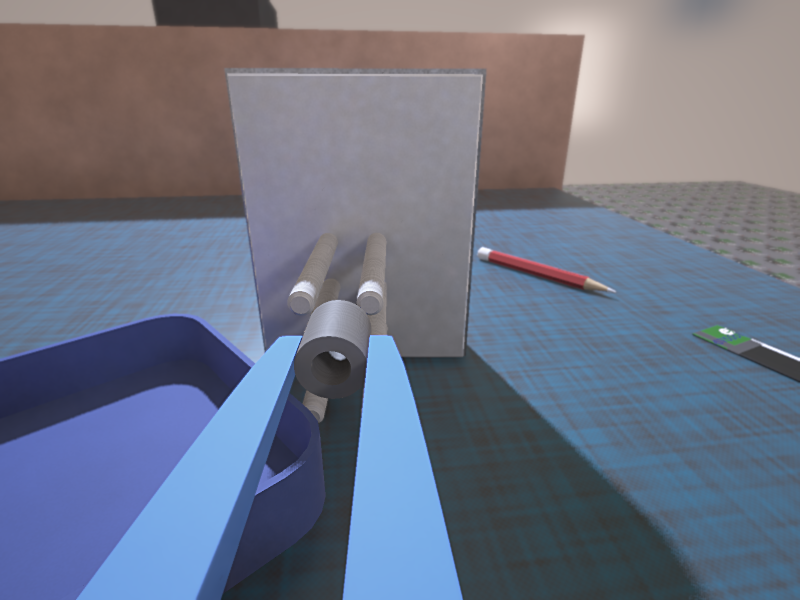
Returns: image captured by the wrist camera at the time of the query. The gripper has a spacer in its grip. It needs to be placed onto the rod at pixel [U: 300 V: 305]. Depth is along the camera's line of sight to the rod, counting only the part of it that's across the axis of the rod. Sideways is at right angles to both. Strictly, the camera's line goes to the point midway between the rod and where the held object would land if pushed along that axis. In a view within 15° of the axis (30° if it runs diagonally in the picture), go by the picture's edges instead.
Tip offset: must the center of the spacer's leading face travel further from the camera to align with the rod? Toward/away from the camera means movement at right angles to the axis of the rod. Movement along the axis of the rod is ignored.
Yes

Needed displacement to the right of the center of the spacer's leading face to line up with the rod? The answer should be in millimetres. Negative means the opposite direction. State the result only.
-12.7

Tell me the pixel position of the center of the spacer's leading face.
(340, 328)

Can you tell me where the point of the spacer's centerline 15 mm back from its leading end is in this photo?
(333, 358)

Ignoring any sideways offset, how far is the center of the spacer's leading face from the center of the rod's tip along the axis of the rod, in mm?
19.7 mm

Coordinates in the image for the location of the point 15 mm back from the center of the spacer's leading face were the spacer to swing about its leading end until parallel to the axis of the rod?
(333, 358)

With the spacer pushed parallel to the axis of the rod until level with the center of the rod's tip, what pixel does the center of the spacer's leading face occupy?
(347, 297)
